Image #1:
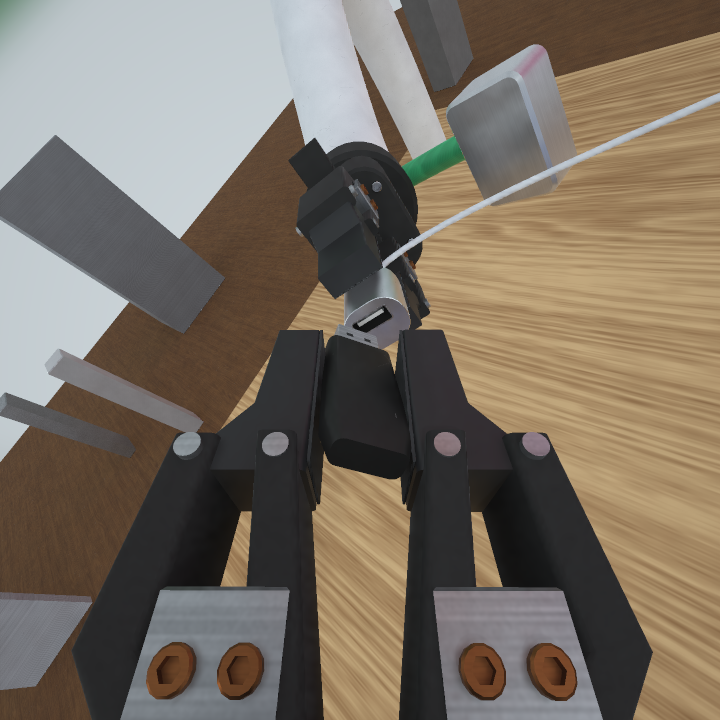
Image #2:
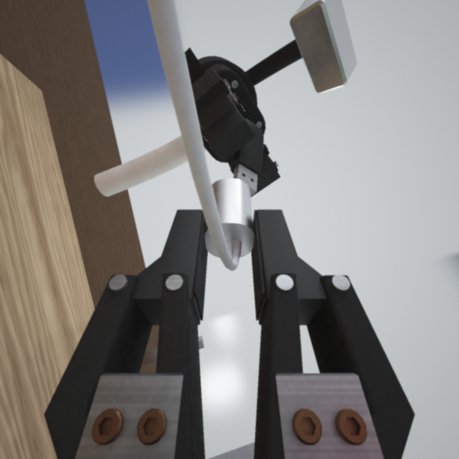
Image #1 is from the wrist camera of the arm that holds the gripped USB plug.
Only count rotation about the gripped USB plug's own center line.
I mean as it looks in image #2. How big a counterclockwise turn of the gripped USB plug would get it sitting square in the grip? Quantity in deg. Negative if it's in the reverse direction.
-21
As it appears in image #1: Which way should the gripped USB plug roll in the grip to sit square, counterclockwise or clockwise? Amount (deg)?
Counterclockwise, 21°
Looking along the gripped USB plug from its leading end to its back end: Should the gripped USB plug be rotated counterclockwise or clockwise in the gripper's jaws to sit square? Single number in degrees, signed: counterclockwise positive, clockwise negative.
-21
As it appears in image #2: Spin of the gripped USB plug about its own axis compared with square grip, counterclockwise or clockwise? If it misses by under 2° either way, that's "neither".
Counterclockwise
